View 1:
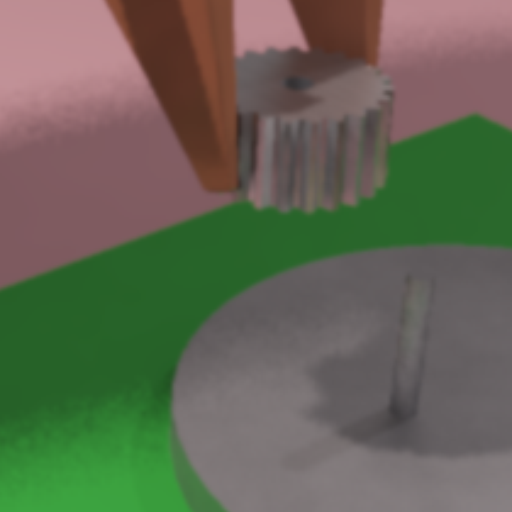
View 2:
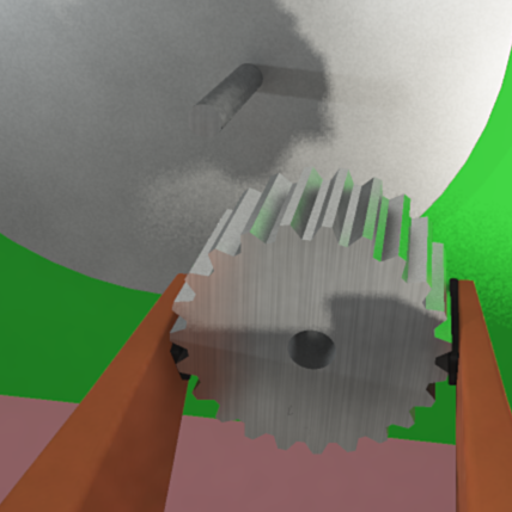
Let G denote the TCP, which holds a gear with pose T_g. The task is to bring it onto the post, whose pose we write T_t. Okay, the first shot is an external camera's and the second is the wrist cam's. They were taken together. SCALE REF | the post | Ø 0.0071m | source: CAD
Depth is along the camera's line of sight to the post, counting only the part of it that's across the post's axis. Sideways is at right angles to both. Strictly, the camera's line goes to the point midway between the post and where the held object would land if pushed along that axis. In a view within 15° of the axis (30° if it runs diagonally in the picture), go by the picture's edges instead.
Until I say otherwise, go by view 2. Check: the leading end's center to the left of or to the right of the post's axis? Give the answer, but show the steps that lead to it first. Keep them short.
Leading end at [330, 278], post at [204, 121]
Gap along the axis ≈ 30.6 mm
Pushed straight on, it lands at [347, 212]
Its miss has a component of 169.3 px right
Scale that way ≈ 4.91 px/mm
Offset = 169.3 / 4.91 = 34.5 mm
=> right

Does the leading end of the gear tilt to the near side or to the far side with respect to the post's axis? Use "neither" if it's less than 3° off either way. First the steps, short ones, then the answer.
If it were straight, the gear would be seen about 29° from end-on
It's seen about 31° from end-on
Its tail end leans 31 - 29 = 2° to the far side, so its leading end points to the near side
=> neither

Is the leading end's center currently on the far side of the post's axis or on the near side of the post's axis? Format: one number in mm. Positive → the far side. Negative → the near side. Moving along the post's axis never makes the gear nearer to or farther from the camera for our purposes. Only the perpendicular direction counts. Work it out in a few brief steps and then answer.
View 2: leading end at [330, 278], post at [204, 121]
View 1: leading end at [292, 169], post at [421, 273]
Let g be the gap along the axis, d the offset away from view 2's camera, and s the offset to the right in view 2
s ≈ 34.5 mm
In view 2 it looks 5.0 mm out along the axis: 0.39 g + 0.88 d - 0.25 s = 5.0
In view 1 it looks 19.8 mm out along the axis: 0.87 g + 0.45 d - 0.22 s = 19.8
Solving: g = 30.5 mm, d = 2.0 mm
=> 2.0
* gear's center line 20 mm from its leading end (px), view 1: [297, 91]
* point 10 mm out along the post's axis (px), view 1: [426, 237]
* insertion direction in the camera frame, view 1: [-0.01, 0.87, 0.49]
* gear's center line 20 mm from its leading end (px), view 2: [313, 342]
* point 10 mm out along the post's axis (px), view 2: [190, 135]
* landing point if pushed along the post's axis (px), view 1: [281, 282]

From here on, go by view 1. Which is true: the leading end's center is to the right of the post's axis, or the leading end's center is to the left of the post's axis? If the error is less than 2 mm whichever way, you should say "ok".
left

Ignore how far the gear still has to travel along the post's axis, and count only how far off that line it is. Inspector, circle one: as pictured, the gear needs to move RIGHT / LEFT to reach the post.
Right
